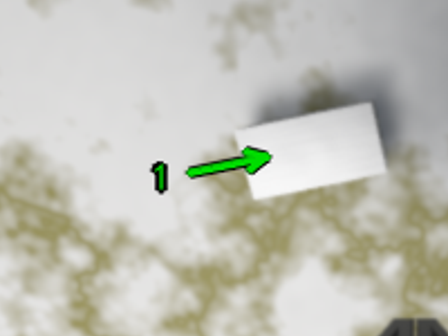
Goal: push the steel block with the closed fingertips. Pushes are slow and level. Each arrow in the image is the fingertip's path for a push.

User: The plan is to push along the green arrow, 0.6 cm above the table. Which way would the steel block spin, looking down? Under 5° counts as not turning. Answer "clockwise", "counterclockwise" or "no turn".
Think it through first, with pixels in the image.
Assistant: The push goes from (190, 172) to (265, 157).
In the image, it goes mostly right.
The center of mass is at (315, 148).
The push's line passes through the center of mass.
Pushing right, through the center of mass, slides it with almost no turn.
Answer: no turn
